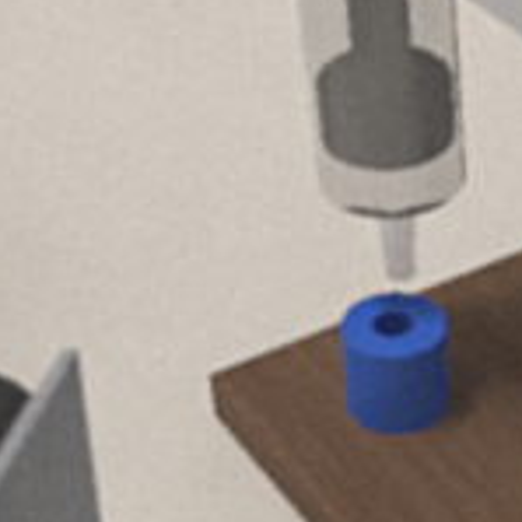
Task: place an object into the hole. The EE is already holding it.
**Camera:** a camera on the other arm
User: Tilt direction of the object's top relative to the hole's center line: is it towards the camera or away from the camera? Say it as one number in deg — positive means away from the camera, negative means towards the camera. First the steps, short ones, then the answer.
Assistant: If it were straight, the object would be seen about 52° from end-on
It's seen about 52° from end-on
Its top leans 52 - 52 = 0°
=> 0

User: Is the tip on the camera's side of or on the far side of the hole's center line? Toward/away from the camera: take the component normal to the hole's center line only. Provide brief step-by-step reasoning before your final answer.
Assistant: Tip at [401, 273], hole at [393, 324]
Gap along the axis ≈ 0.2 mm
Pushed straight in, it lands at [401, 274]
Its miss has a component of 49.2 px away from the camera
Scale that way ≈ 6.19 px/mm
Offset = 49.2 / 6.19 = 7.9 mm
=> Far side

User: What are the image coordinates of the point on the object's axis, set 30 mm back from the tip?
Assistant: [379, 19]

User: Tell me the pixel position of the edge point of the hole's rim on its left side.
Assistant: [372, 325]

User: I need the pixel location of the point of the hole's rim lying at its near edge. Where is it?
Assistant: [393, 337]

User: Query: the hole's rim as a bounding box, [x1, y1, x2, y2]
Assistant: [372, 311, 413, 337]

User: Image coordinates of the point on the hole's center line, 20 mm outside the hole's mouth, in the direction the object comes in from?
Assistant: [382, 159]

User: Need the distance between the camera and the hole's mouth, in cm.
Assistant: 22.1 cm

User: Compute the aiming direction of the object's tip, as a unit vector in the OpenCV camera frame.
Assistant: [-0.03, 0.75, 0.66]
